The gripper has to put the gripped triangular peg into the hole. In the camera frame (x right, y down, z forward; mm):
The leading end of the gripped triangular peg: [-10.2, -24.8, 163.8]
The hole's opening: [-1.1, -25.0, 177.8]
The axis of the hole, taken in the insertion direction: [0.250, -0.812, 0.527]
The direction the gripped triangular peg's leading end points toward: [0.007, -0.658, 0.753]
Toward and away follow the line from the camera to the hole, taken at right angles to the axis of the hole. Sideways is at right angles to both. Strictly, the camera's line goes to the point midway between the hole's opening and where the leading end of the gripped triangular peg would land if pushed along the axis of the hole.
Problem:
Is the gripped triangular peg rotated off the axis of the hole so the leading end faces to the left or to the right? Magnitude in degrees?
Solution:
left, 9°
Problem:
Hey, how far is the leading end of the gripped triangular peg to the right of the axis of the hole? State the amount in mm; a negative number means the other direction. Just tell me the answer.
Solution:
-9.6
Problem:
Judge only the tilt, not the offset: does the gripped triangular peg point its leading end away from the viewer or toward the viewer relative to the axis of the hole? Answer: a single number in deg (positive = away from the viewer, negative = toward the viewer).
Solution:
+19
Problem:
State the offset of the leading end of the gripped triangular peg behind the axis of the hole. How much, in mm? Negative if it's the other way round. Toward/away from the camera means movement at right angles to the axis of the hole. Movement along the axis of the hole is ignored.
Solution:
-9.5
